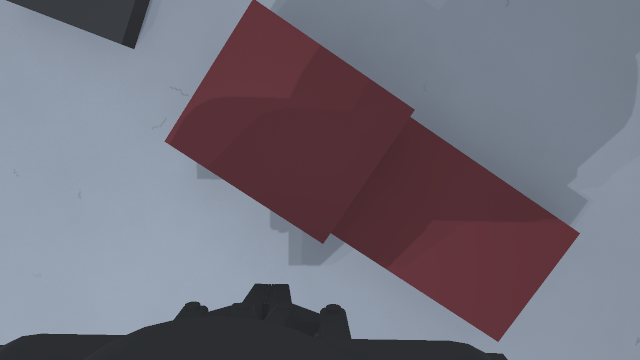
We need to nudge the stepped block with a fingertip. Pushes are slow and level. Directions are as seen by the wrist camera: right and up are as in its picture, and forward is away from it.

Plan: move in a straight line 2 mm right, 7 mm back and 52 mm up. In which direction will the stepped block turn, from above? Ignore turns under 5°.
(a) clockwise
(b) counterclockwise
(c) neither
a

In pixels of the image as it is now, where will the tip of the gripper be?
[275, 158]

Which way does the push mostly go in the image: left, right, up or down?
up

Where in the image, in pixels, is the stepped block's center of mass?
[349, 162]

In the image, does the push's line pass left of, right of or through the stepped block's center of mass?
Left of it

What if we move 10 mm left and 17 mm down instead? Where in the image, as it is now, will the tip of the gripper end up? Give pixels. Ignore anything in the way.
[244, 350]
